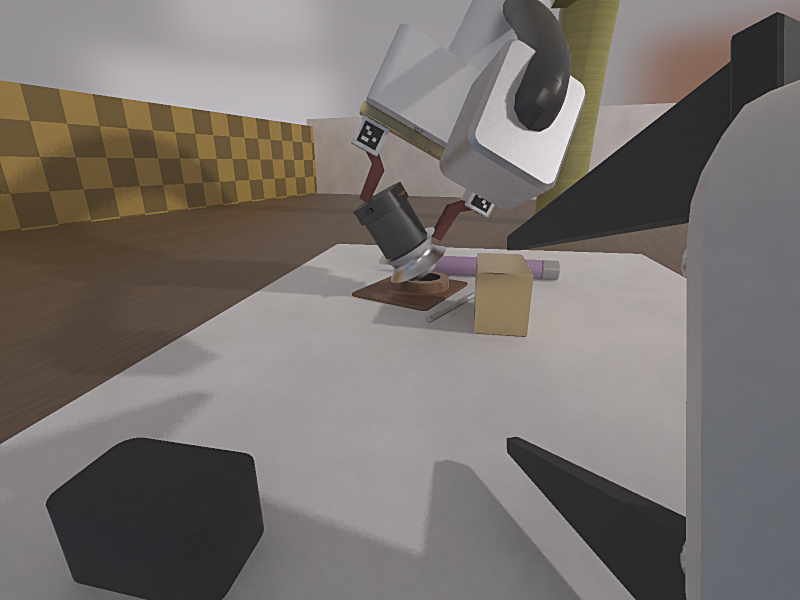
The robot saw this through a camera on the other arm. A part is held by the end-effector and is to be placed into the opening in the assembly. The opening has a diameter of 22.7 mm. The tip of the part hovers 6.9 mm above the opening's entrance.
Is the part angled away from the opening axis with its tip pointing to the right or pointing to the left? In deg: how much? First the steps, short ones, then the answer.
Tip at (422, 271)
50 mm back along its center line: (382, 206)
If it were straight, that would be at (423, 194)
The difference has a component of 40.9 px to the left
At about 1.59 px/mm, that's 40.9 / 1.59 = 25.7 mm
Its top leans asin(25.7 / 50) = 31° that way, so its tip points to the right
Answer: right, 31 degrees
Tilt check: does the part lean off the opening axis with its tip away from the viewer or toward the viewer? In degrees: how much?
away, 6 degrees
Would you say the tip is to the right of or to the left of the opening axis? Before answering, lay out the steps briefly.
Tip at (422, 271), opening at (424, 276)
Gap along the axis ≈ 6.9 mm
Pushed straight in, it lands at (422, 281)
Its miss has a component of 2.1 px to the left
Scale that way ≈ 1.45 px/mm
Offset = 2.1 / 1.45 = 1.4 mm
Answer: left
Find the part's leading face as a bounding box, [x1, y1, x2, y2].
[408, 262, 436, 281]
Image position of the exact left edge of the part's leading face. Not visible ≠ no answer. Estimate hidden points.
(408, 279)
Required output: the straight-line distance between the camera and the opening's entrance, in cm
28.2 cm
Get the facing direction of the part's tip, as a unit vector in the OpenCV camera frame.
[0.52, 0.79, 0.33]
